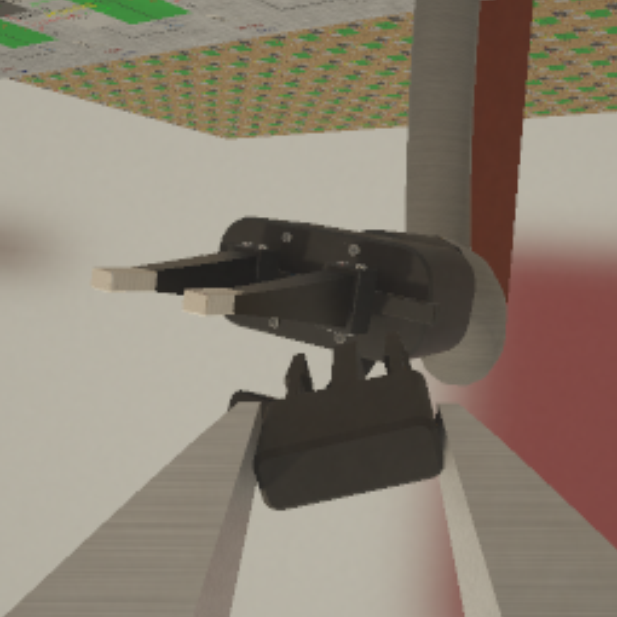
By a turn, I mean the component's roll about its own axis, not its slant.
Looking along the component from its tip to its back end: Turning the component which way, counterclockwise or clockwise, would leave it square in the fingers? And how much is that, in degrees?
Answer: Counterclockwise, 14.1 degrees
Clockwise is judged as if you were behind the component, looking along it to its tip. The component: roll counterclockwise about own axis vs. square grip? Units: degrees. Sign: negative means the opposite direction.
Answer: 14.1
